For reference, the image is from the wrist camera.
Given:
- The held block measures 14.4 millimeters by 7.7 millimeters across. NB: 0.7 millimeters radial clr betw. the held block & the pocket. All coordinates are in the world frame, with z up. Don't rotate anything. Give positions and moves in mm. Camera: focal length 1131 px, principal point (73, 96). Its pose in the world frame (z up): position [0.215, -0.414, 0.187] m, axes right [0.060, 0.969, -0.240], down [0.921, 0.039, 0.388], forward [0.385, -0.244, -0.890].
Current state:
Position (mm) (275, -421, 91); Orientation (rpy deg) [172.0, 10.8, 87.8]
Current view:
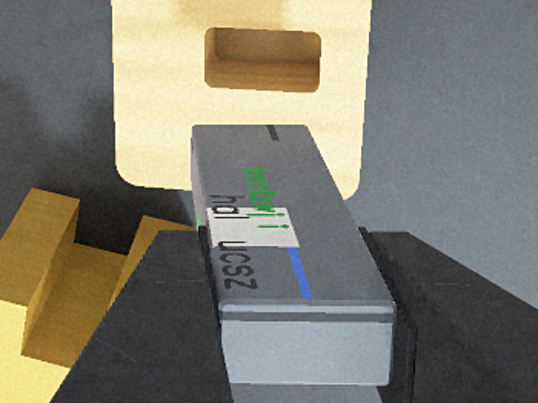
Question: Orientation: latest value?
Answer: [172.0, 10.8, 87.8]
